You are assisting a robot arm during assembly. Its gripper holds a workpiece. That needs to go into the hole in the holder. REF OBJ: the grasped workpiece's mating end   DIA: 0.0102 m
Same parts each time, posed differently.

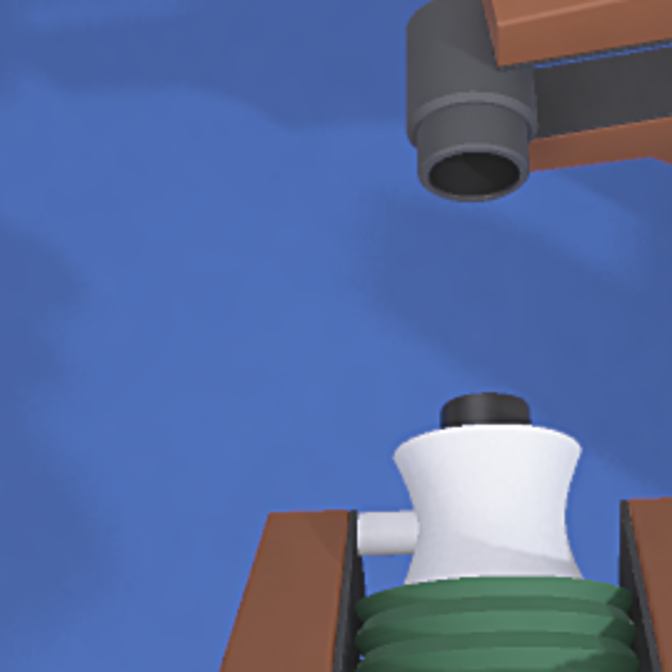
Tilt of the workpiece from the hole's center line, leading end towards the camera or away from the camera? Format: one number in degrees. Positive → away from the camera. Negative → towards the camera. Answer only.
0
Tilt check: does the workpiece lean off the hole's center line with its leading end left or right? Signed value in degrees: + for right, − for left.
0
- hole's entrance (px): [474, 176]
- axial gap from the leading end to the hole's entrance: 30.0 mm

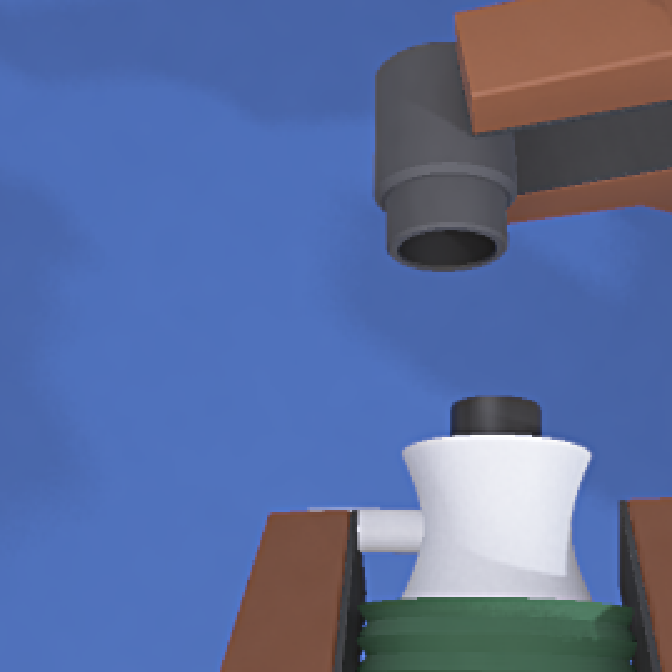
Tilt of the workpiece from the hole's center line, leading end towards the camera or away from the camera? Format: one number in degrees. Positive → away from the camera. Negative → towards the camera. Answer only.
-1
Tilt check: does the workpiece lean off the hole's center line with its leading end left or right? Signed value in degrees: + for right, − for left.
3
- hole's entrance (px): [447, 250]
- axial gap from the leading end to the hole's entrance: 17.8 mm

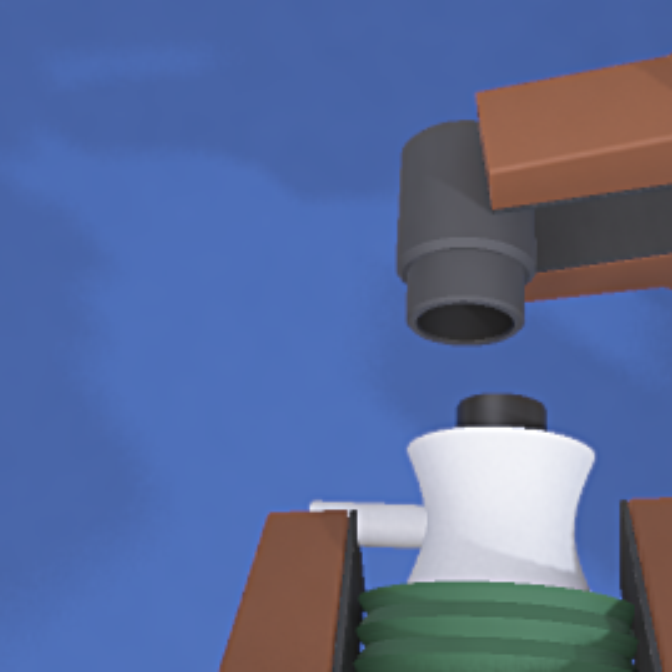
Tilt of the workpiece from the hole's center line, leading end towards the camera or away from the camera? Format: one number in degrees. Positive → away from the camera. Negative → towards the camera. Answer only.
-2
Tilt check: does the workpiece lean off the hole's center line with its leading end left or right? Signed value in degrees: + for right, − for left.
2
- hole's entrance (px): [465, 324]
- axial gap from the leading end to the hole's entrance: 11.3 mm

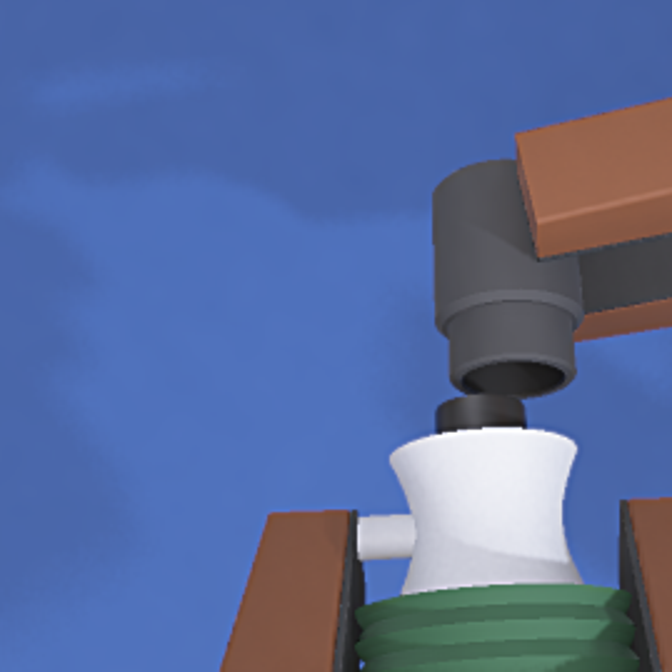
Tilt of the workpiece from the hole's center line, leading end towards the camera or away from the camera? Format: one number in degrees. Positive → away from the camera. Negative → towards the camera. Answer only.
-2
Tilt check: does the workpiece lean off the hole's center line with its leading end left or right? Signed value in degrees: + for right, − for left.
-1
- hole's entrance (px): [513, 380]
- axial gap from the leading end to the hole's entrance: 2.8 mm

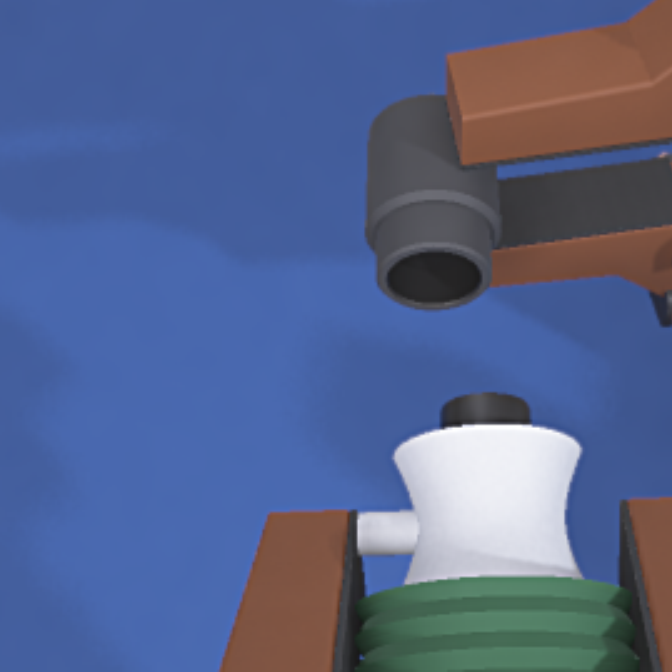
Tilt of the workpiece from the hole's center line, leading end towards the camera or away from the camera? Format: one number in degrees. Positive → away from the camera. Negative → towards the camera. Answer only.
-9
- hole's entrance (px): [434, 279]
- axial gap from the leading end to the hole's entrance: 17.3 mm

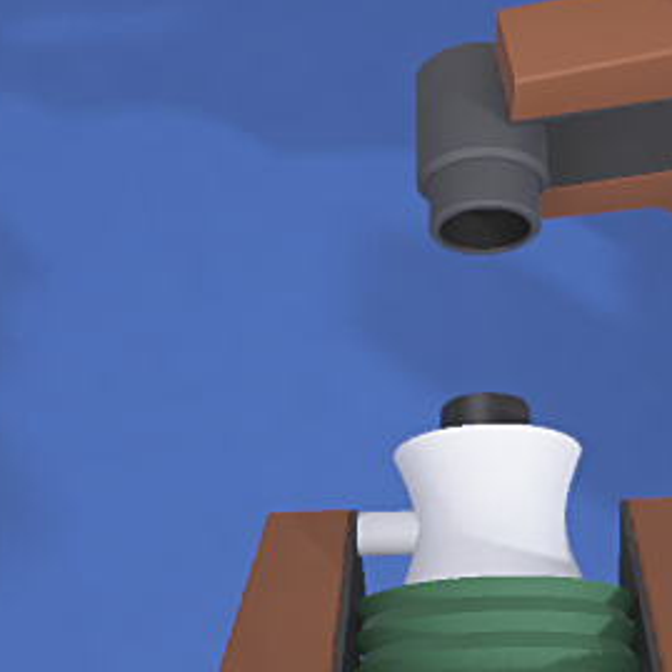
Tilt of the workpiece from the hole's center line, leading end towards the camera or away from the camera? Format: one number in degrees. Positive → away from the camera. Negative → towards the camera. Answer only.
0
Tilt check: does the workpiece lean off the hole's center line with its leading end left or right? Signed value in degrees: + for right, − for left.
0
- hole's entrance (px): [485, 230]
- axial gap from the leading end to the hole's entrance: 23.8 mm

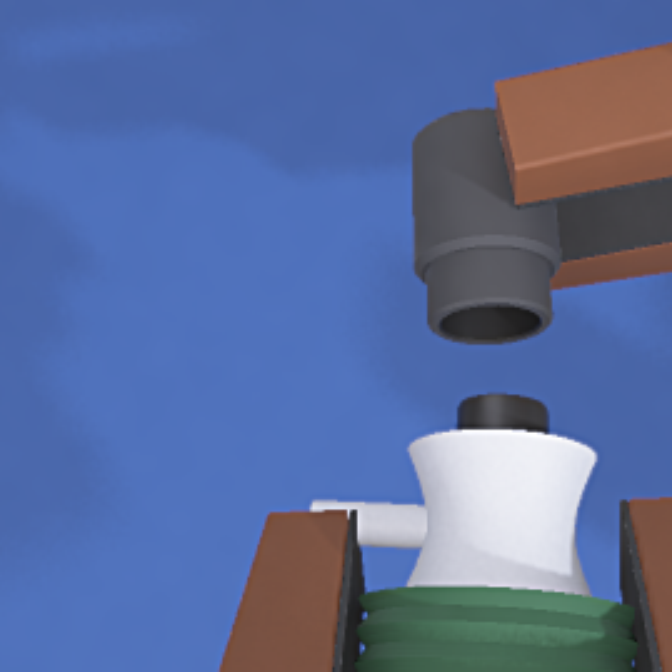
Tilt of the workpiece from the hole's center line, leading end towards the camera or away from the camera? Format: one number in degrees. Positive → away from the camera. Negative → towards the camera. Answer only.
0
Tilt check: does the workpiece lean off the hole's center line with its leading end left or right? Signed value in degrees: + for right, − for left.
5
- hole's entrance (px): [490, 324]
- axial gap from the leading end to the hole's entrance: 8.9 mm

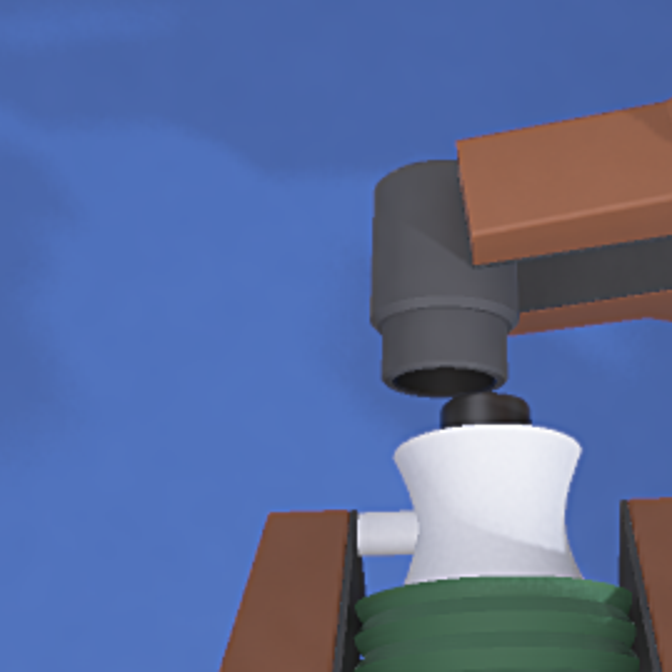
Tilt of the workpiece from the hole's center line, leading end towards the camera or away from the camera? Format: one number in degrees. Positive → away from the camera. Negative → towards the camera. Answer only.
5
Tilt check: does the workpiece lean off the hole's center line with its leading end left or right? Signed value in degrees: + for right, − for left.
-1
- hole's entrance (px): [444, 382]
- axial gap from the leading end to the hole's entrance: 2.8 mm
